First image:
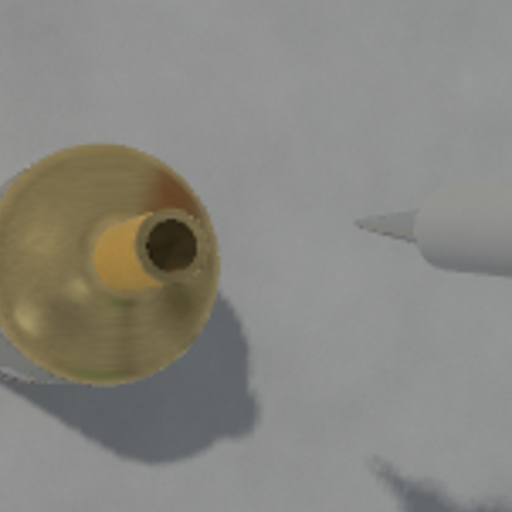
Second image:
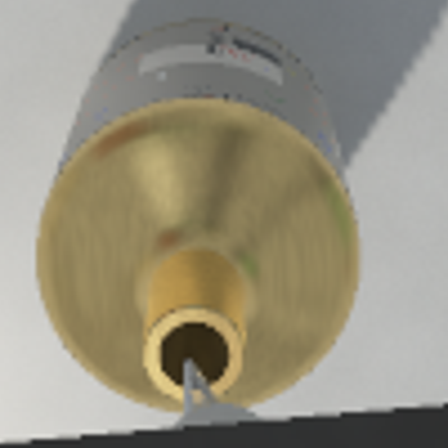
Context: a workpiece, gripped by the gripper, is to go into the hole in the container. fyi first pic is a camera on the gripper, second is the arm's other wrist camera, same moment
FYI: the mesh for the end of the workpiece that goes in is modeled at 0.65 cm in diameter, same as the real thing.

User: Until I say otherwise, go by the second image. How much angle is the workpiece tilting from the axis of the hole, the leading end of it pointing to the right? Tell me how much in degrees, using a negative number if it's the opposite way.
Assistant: -7
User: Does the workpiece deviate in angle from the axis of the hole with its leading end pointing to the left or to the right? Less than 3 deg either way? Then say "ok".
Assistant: left
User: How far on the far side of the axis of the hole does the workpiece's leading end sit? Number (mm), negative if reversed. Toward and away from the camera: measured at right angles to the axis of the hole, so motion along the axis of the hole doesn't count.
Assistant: -14.4
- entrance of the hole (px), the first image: (172, 246)
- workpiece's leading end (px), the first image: (358, 223)
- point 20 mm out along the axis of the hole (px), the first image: (211, 235)
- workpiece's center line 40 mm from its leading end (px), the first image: (506, 230)
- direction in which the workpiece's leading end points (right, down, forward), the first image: [-0.30, -0.12, 0.95]
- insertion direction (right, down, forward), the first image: [-0.29, 0.00, 0.96]
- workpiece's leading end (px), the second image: (188, 366)
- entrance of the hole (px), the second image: (194, 355)
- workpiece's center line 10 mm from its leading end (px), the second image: (199, 397)
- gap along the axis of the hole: 44.6 mm
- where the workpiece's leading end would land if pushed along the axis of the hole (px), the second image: (194, 251)
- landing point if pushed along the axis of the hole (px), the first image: (247, 248)
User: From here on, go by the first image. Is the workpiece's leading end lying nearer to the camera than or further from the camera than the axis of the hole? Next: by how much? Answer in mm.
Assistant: further, 14.0 mm
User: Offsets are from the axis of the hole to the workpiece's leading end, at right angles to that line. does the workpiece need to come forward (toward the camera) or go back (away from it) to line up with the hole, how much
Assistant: forward, 14.0 mm
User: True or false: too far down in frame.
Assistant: True
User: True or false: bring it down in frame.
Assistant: False
